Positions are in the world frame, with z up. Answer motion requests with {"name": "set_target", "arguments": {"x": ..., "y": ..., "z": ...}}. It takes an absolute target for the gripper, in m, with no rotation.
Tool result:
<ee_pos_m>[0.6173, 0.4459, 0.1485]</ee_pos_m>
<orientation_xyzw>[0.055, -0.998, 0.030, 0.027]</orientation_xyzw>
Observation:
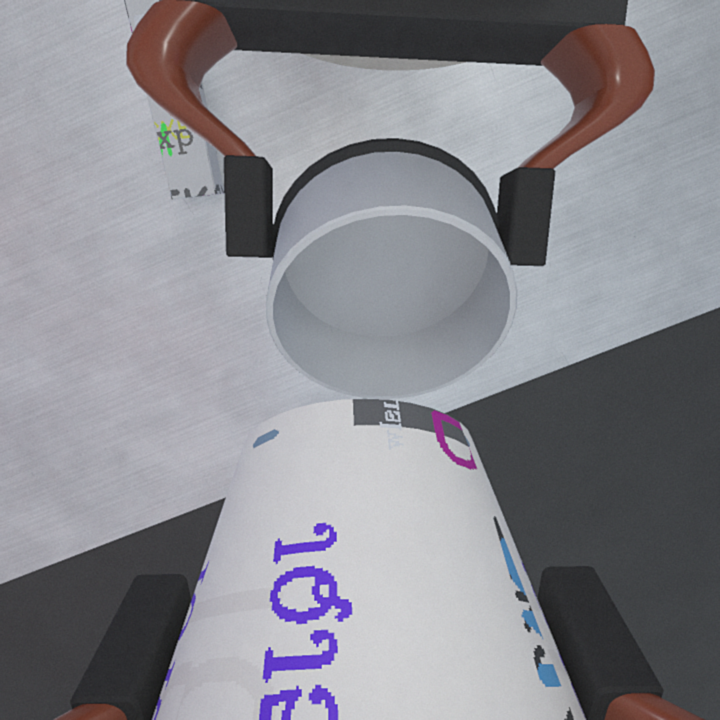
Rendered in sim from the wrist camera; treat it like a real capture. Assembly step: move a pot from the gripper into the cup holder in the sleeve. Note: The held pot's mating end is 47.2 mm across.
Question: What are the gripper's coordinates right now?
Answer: [0.6173, 0.4459, 0.1485]
